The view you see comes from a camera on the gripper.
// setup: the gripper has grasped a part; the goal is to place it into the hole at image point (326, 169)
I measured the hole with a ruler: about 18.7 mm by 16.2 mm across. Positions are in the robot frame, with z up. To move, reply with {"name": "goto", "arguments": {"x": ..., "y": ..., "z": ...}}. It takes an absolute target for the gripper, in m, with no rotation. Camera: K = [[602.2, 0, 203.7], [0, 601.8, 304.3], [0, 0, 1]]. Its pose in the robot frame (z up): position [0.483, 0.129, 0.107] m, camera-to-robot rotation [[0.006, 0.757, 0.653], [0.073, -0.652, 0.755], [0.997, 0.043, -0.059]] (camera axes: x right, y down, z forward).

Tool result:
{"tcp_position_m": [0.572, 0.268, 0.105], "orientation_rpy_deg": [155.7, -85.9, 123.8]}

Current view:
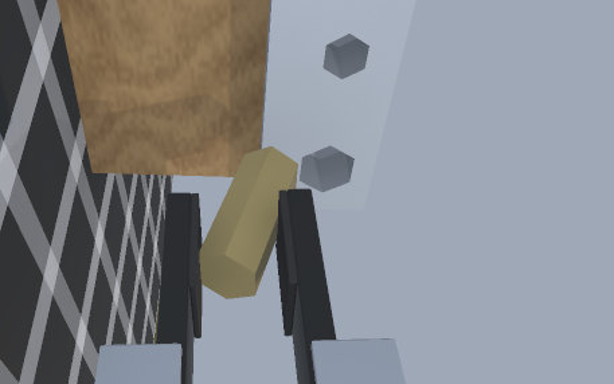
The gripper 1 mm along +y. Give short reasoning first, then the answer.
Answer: Now at [0.572, 0.268, 0.105]
Move by [0.000, 0.001, 0.000]
x: 0.572 + 0.000 = 0.572
y: 0.268 + 0.001 = 0.269
z: 0.105 + 0.000 = 0.105
Final answer: {"name": "goto", "arguments": {"x": 0.572, "y": 0.269, "z": 0.105}}

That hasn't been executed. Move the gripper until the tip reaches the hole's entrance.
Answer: {"name": "goto", "arguments": {"x": 0.580, "y": 0.285, "z": 0.123}}
